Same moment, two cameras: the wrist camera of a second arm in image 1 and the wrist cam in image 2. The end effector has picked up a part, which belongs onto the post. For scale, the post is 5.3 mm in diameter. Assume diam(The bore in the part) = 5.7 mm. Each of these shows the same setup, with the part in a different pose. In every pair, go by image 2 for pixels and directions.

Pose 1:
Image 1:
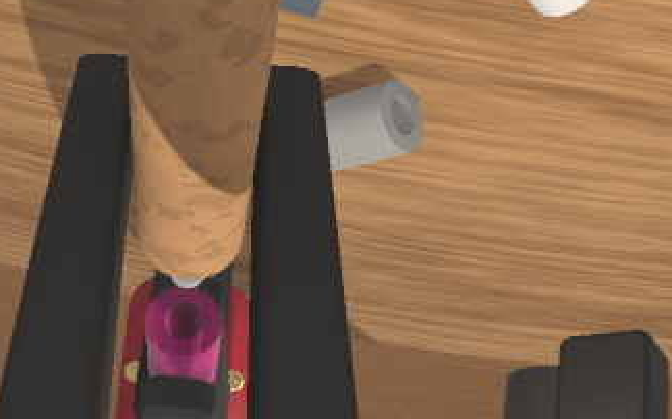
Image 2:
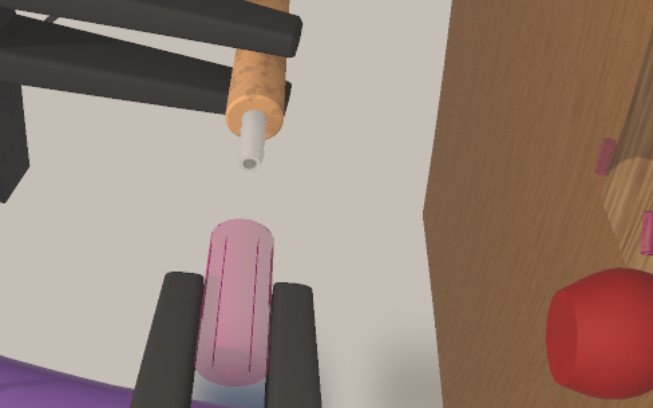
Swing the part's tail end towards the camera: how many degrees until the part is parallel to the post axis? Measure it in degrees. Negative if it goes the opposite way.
0
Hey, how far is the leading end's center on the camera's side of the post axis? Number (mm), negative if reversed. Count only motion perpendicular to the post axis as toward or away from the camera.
-0.2
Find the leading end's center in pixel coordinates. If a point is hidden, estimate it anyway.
x=242, y=239
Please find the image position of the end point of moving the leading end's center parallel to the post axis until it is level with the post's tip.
x=249, y=164
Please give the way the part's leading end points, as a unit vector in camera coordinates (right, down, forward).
[0.01, -0.57, 0.82]

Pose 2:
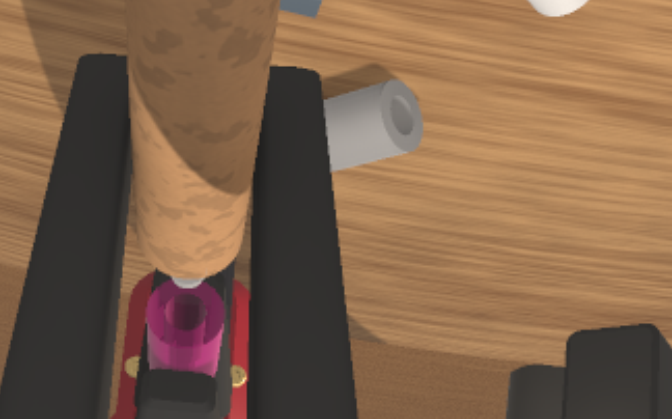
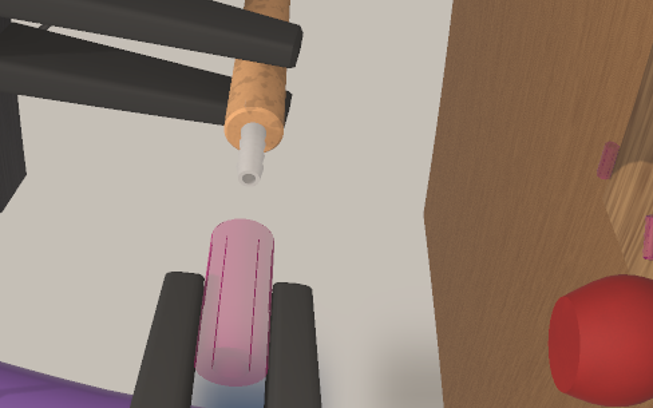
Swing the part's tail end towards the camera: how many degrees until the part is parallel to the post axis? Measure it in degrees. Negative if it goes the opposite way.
0
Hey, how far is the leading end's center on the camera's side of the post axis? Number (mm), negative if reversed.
0.0
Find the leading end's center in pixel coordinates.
x=242, y=239
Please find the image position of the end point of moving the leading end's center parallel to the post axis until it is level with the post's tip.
x=248, y=178
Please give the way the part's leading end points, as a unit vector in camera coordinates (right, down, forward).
[0.01, -0.57, 0.82]
